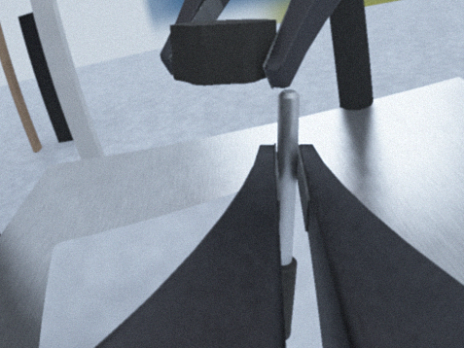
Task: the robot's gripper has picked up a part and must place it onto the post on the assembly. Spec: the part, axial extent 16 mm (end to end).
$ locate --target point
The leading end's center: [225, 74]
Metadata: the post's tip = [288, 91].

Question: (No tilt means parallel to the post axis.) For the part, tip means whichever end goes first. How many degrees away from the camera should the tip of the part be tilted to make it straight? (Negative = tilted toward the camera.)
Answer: 4°
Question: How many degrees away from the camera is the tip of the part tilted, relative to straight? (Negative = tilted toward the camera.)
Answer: -4°
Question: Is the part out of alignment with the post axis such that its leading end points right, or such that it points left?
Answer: right
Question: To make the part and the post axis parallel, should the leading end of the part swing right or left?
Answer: left
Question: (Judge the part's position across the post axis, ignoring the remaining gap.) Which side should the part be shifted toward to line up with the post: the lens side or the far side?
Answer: the lens side
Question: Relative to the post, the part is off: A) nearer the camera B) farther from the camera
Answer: B
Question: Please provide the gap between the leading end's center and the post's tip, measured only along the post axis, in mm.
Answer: 3 mm
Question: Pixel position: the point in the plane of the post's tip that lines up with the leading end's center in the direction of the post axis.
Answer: [225, 84]
